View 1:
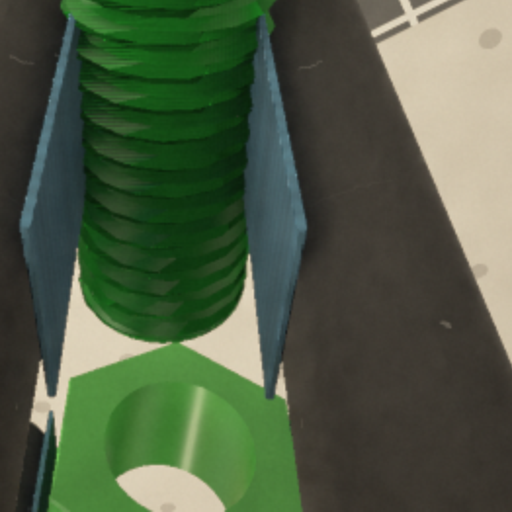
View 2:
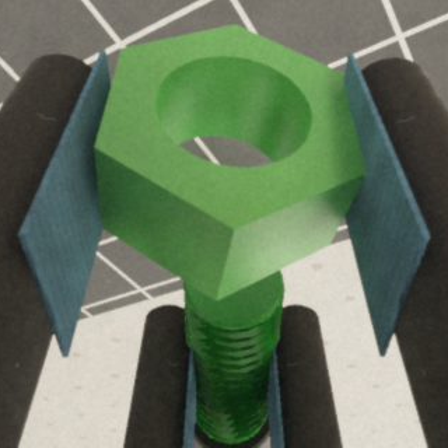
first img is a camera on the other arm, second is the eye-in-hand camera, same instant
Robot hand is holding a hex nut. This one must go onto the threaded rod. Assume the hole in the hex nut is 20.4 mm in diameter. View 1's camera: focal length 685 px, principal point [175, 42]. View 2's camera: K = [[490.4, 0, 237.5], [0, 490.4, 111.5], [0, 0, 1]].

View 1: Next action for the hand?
Swing the hex nut's back end 6.9 degrees to the right and 9.0 degrees away from the viewer, pivoting on its leading end. Move the hex nut 3 mm to the left and 3 mm away from the viewer. Then push it straight on.
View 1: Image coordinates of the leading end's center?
[180, 443]
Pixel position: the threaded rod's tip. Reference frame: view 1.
[163, 276]
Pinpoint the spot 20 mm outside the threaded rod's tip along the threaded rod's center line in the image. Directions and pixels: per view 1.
[161, 384]
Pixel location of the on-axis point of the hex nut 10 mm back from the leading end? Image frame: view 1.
[169, 496]
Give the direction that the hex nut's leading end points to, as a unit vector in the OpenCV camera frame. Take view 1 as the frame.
[0.14, -0.93, -0.33]
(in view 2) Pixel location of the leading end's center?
[219, 184]
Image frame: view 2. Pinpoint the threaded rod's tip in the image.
[233, 279]
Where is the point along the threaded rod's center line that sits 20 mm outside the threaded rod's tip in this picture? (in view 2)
[235, 206]
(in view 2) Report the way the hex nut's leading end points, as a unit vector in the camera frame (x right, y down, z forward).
[-0.14, 0.71, 0.69]
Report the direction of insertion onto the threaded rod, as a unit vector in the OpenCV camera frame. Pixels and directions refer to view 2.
[-0.02, 0.81, 0.58]
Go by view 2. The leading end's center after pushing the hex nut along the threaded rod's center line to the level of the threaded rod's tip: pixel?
[219, 293]
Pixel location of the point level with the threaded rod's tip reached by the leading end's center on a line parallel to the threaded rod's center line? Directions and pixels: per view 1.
[186, 297]
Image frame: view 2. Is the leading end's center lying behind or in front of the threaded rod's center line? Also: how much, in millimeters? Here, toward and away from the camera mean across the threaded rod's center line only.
in front, 3 mm
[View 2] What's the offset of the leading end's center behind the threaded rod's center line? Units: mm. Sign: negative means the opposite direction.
-3
